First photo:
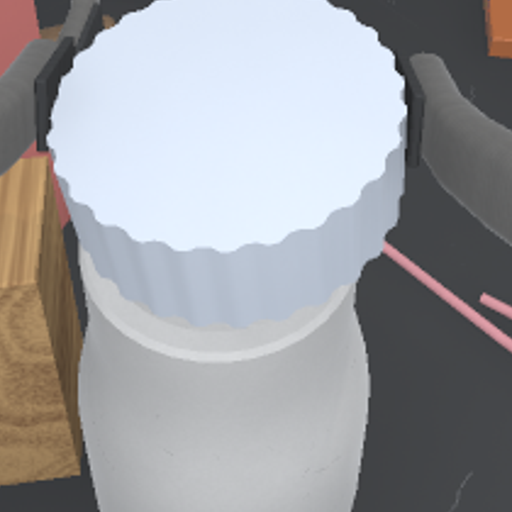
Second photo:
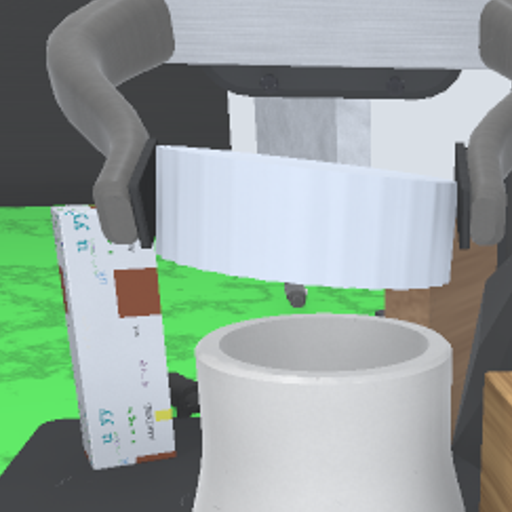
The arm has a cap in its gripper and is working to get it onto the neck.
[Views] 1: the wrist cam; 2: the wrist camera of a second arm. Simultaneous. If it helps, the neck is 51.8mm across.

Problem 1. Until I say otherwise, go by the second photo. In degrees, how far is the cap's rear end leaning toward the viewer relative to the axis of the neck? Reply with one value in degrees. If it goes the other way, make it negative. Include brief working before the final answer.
If it were straight, the cap would be seen about 79° from end-on
It's seen about 83° from end-on
Its rear end leans 83 - 79 = 4° away from the viewer, so its bottom points toward the viewer
Answer: -4

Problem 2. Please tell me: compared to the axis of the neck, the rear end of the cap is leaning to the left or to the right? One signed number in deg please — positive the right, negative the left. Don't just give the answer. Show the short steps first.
Bottom at [307, 264]
10 mm back along its center line: [309, 212]
If it were straight, that would be at [305, 212]
The difference has a component of 4.7 px to the right
At about 5.21 px/mm, that's 4.7 / 5.21 = 0.9 mm
Its rear end leans asin(0.9 / 10) = 5° that way, so its bottom points to the left
Answer: 5
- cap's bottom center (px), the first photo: [236, 172]
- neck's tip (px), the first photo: [219, 227]
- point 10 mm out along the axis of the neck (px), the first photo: [218, 190]
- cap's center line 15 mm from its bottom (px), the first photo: [227, 113]
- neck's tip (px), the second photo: [325, 341]
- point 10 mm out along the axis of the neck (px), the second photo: [324, 293]
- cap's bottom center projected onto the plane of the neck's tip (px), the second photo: [310, 340]
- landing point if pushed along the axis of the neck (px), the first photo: [237, 231]

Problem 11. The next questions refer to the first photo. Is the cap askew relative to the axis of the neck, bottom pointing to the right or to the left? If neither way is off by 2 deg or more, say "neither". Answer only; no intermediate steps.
right
